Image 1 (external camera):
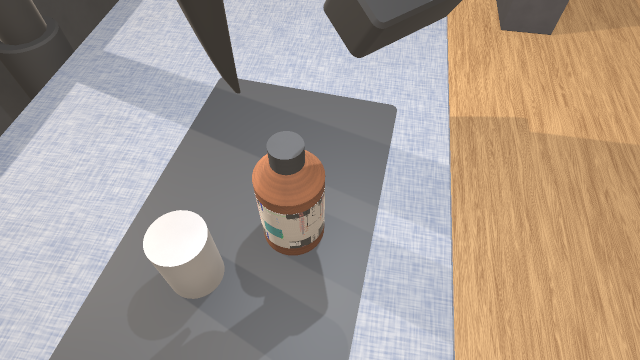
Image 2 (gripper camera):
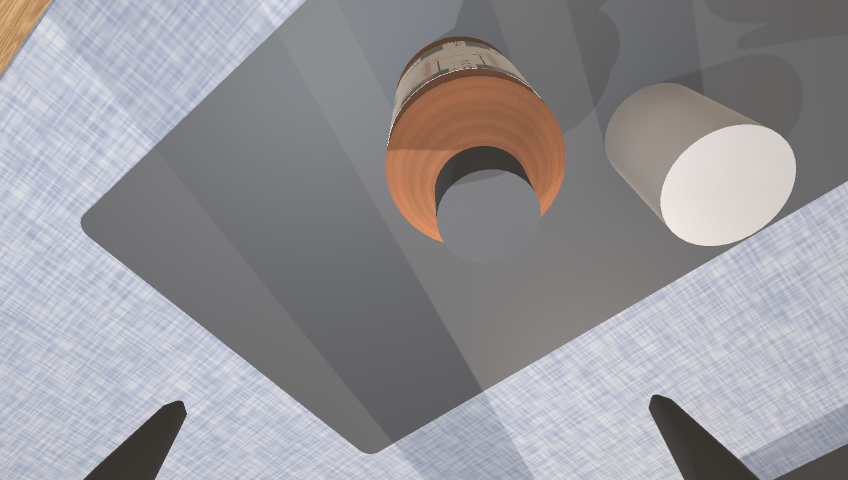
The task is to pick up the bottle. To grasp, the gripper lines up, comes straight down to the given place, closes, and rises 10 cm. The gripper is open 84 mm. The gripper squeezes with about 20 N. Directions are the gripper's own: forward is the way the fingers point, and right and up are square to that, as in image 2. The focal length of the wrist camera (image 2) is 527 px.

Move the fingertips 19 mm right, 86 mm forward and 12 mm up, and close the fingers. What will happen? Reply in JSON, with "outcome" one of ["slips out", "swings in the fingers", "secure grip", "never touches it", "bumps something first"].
{"outcome": "secure grip"}

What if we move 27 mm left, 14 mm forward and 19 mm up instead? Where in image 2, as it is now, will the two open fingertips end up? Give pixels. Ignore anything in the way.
(48, 281) and (499, 276)
